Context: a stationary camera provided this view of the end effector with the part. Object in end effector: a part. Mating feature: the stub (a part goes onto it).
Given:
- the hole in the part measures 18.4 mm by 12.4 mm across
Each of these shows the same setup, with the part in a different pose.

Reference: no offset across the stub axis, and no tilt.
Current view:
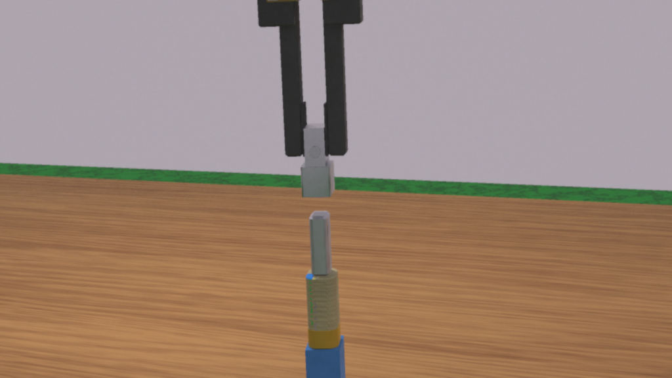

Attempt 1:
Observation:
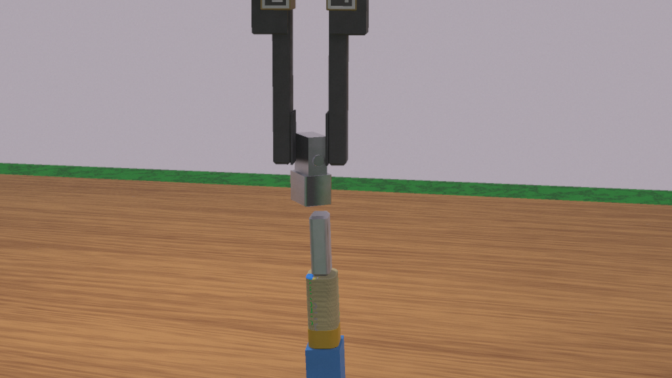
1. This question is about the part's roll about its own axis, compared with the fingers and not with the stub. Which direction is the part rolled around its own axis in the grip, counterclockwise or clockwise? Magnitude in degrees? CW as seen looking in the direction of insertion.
30° counterclockwise

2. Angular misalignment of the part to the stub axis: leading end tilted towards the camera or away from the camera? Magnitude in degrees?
0°

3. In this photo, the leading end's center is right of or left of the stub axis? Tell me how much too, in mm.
4.8 mm left

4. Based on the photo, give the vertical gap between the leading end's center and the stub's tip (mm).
6.9

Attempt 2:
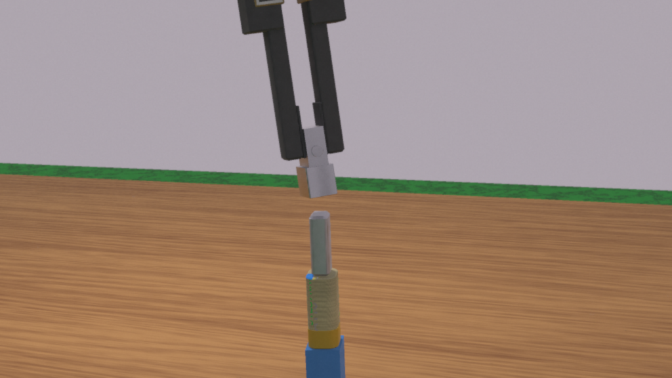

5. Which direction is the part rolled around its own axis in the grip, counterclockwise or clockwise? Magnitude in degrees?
0°

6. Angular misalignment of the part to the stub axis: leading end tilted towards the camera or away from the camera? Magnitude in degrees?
5° towards

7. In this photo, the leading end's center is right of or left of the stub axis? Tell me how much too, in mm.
0.0 mm

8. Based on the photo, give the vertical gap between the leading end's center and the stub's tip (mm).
11.1

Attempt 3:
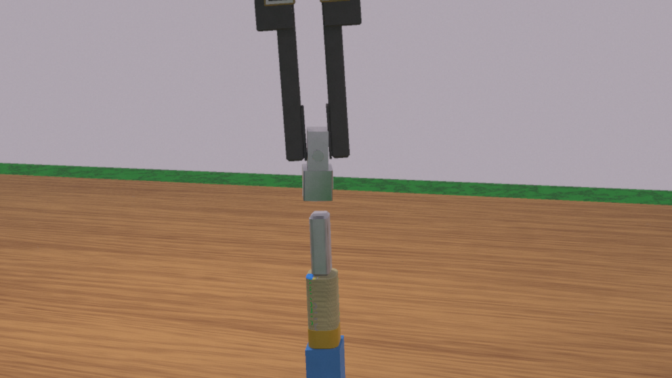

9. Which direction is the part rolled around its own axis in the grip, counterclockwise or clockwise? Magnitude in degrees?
2° counterclockwise

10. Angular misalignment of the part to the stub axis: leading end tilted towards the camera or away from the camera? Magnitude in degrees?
0°

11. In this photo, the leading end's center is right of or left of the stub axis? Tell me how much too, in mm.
0.8 mm left

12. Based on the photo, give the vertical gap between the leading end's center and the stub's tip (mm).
10.6

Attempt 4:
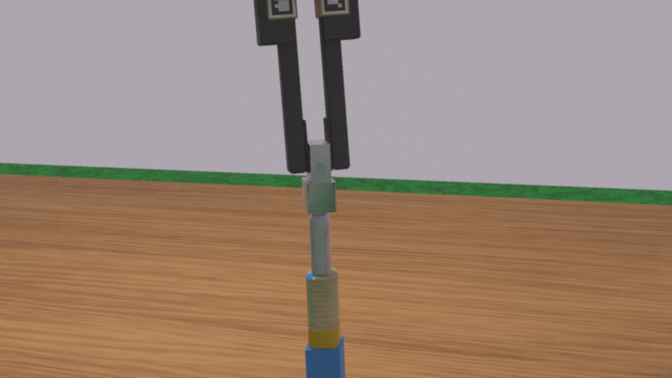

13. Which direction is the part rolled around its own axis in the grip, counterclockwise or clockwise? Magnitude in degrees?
0°

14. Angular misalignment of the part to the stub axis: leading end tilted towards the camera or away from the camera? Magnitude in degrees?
0°

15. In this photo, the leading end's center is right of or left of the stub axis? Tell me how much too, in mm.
0.3 mm right

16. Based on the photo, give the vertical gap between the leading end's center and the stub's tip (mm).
1.9

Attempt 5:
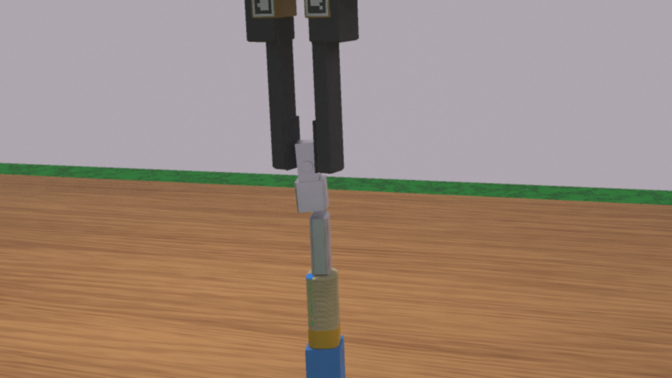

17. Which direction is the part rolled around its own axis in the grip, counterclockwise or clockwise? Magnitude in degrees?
31° counterclockwise

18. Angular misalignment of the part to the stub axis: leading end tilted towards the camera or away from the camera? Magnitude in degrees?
3° towards

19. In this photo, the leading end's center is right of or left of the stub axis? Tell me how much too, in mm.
3.3 mm left

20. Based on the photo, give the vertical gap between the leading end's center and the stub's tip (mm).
2.9

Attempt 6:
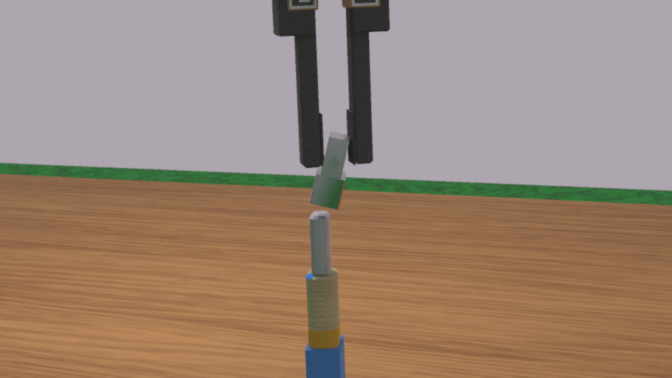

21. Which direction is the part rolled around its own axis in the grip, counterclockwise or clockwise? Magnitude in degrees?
15° clockwise

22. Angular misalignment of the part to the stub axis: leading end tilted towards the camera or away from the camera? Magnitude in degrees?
2° away

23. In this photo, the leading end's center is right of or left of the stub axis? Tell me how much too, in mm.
3.4 mm right

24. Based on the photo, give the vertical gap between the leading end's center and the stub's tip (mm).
8.0

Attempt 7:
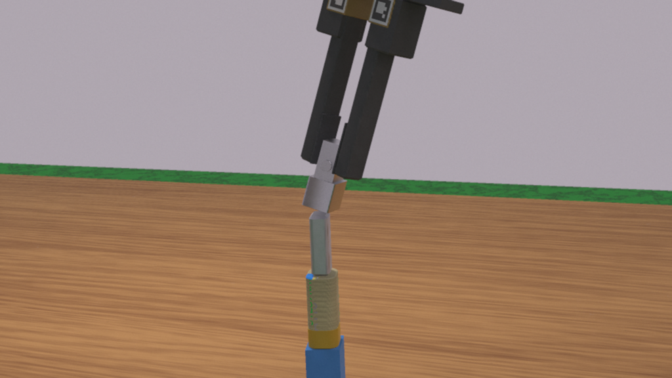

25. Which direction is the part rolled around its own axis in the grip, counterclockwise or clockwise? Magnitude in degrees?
31° counterclockwise

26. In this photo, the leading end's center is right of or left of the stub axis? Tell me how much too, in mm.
1.0 mm right

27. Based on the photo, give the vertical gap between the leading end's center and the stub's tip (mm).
3.4
